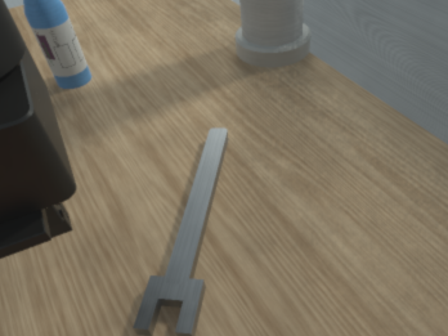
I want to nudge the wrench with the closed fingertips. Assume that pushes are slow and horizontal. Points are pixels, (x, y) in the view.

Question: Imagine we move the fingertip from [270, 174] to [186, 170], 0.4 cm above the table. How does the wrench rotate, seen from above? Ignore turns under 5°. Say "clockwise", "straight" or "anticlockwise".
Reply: anticlockwise
